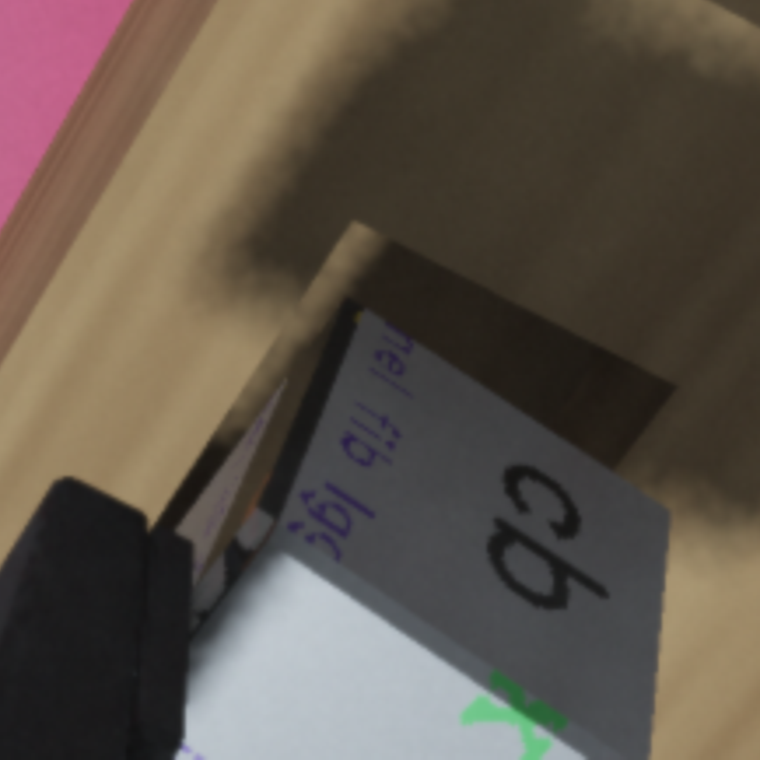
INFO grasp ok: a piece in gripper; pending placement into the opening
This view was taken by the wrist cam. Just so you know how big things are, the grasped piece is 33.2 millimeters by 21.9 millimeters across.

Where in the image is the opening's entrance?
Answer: (374, 505)
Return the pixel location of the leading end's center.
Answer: (365, 571)
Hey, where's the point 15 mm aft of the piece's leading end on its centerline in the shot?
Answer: (307, 751)
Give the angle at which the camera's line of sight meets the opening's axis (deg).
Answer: 38 deg
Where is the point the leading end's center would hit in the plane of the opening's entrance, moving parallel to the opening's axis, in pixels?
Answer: (362, 525)
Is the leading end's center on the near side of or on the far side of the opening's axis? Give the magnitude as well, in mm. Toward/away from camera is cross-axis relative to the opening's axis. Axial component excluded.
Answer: Far side, 1.5 mm
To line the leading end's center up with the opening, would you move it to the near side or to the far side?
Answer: Near side
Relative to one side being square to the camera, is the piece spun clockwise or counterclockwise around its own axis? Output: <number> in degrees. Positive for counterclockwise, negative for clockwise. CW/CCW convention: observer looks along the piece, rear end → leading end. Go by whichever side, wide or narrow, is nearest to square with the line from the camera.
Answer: -16
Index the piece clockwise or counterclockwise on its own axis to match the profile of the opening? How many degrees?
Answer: 0 deg
